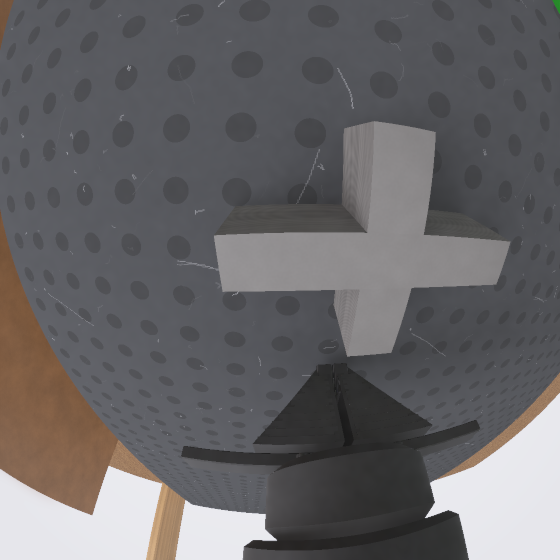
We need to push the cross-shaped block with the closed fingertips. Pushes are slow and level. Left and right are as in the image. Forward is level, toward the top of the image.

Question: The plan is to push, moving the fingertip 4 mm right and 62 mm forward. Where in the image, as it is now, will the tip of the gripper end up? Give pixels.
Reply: [359, 266]

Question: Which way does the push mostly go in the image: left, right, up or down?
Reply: up

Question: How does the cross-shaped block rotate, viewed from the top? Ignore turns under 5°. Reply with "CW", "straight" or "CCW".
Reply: straight
